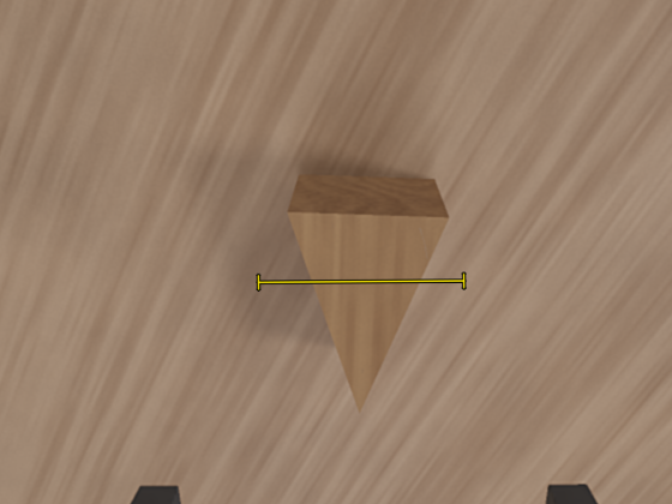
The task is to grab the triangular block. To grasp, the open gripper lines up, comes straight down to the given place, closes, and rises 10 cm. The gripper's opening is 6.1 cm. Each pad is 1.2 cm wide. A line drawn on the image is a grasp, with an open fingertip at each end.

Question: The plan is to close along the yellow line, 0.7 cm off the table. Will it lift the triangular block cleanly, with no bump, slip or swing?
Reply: Yes
